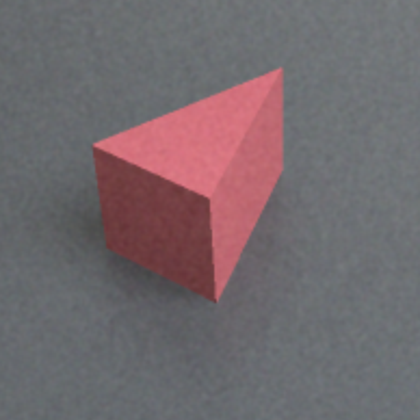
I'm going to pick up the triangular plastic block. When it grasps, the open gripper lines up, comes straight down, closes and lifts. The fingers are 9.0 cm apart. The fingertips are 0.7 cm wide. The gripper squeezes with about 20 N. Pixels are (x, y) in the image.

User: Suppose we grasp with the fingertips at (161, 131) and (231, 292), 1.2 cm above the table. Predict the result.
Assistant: It's held firmly, and lifts cleanly.
